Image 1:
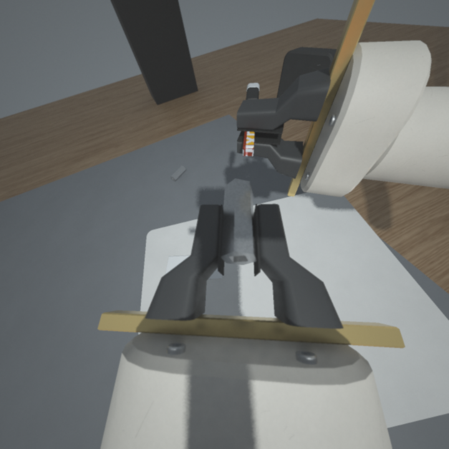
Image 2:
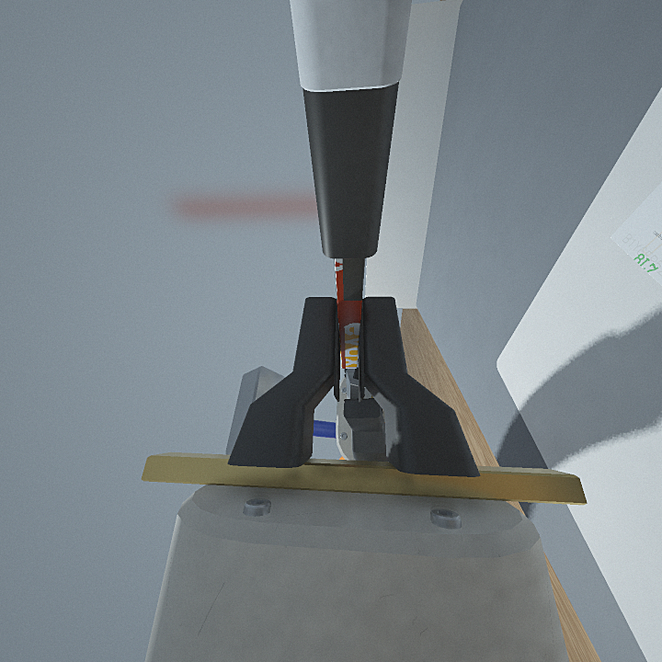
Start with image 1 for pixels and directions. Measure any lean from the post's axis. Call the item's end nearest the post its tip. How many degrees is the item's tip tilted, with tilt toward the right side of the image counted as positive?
-5°

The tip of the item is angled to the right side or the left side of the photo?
It is angled to the left side.

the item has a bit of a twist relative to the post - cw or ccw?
ccw

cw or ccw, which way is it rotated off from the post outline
ccw

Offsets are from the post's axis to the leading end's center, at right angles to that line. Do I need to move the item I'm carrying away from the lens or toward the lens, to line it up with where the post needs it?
I need to move it toward the lens.

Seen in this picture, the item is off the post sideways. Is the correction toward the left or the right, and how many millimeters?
Toward the right, 3.3 mm

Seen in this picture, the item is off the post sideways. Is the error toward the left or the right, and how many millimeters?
Toward the left, 3.3 mm

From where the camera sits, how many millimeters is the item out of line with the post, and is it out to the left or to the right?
3.3 mm, to the left
